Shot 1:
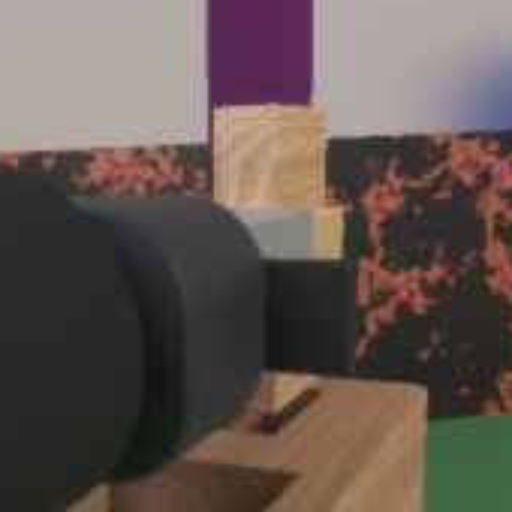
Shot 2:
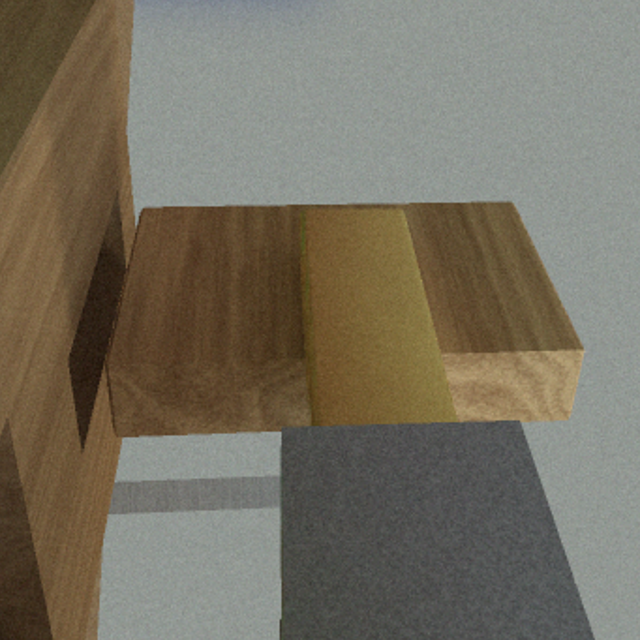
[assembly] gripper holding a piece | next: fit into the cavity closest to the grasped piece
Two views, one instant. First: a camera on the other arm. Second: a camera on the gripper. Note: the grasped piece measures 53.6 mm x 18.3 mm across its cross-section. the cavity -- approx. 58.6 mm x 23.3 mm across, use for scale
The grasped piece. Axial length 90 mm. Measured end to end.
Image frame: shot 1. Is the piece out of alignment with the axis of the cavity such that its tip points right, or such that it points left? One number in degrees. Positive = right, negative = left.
0
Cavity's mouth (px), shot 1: (267, 407)
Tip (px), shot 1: (273, 392)
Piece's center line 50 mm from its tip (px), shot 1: (273, 239)
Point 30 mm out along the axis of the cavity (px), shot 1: (267, 318)
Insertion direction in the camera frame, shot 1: [0.04, 0.97, 0.24]
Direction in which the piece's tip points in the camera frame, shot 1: [0.05, 0.97, 0.24]
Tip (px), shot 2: (128, 310)
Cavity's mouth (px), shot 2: (102, 307)
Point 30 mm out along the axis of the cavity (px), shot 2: (245, 304)
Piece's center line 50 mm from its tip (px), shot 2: (361, 304)
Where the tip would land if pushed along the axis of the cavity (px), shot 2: (103, 311)
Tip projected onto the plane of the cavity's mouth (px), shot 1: (273, 407)

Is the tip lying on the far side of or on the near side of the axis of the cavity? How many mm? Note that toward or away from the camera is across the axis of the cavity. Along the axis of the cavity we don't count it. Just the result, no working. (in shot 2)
Far side, 2 mm

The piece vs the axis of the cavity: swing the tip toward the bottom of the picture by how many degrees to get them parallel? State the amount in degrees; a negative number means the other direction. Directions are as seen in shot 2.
0
